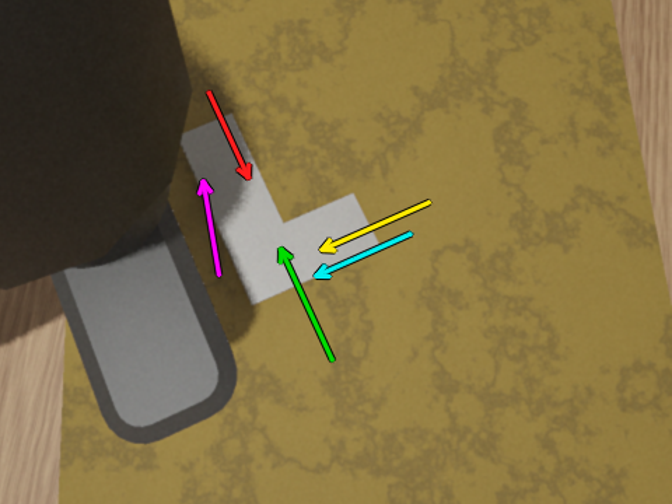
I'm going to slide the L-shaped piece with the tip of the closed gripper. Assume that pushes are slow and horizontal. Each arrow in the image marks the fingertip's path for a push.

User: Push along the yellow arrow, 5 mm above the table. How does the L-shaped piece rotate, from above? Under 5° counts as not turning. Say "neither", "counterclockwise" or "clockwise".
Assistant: clockwise
